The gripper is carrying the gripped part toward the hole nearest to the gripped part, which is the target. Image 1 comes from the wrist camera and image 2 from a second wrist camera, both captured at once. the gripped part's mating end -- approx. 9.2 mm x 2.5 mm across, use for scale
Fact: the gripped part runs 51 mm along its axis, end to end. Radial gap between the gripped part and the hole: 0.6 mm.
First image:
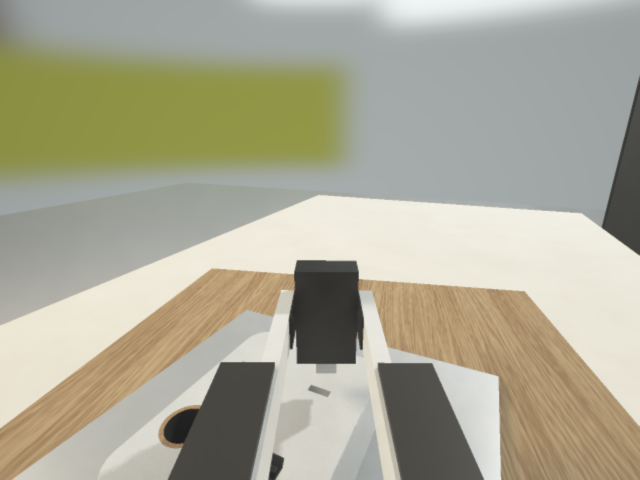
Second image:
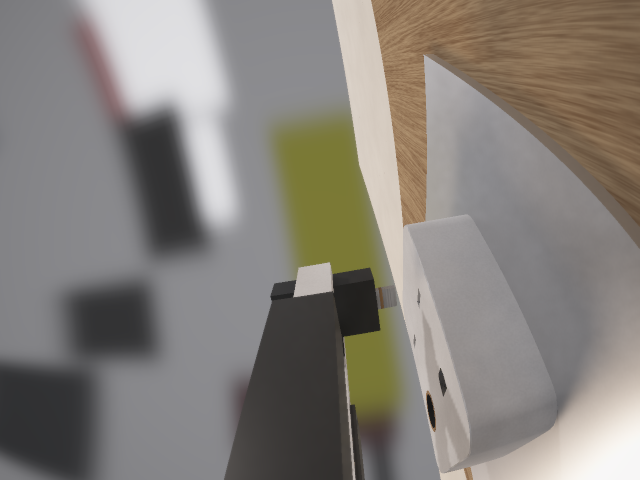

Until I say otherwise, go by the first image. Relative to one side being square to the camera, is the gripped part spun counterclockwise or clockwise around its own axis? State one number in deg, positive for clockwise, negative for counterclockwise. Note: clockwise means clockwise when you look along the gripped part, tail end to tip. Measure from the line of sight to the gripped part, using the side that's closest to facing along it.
0
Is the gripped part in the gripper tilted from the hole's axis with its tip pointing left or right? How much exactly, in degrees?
0 degrees
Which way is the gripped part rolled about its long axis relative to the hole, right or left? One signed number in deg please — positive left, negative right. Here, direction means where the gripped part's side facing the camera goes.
-25
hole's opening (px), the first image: (319, 390)
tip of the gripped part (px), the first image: (326, 371)
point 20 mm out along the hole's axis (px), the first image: (318, 353)
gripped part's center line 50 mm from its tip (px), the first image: (326, 268)
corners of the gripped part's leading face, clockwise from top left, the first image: (316, 369), (335, 369), (336, 373), (316, 373)
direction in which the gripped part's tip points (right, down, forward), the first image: [0.00, 0.95, 0.31]
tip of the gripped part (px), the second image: (395, 295)
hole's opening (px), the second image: (418, 298)
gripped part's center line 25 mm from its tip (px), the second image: (338, 305)
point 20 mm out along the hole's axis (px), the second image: (373, 306)
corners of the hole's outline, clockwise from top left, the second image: (418, 287), (420, 294), (419, 308), (417, 301)
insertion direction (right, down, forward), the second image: [0.98, -0.17, -0.08]
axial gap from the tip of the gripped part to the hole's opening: 9.9 mm
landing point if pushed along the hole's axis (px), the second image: (417, 291)
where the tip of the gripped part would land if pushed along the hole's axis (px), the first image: (326, 389)
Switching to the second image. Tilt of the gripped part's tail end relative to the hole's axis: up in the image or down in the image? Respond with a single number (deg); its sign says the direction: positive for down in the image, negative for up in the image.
0
